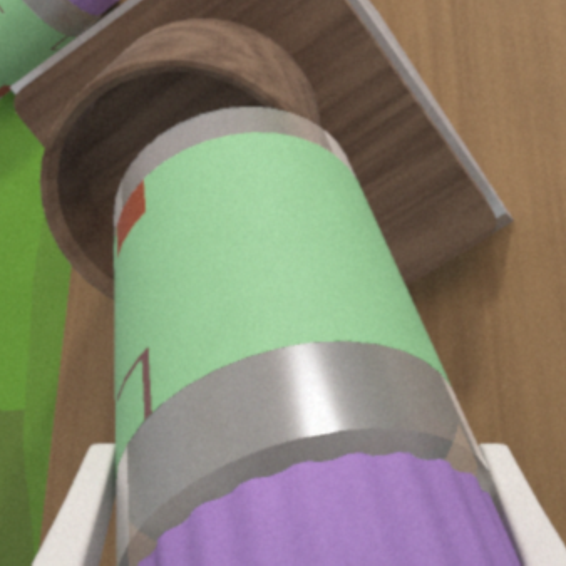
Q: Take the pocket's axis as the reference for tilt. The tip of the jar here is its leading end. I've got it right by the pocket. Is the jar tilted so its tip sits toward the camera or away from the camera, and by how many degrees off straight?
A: Tip toward the camera, 11°

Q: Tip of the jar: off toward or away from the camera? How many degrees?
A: Toward, 11°

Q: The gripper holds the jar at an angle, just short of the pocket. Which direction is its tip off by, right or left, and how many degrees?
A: Left, 18 degrees

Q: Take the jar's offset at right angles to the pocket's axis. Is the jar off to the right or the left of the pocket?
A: It's off to the right.

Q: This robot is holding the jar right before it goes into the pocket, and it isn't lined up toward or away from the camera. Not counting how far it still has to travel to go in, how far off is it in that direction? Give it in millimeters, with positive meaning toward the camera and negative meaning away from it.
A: +7.0 mm
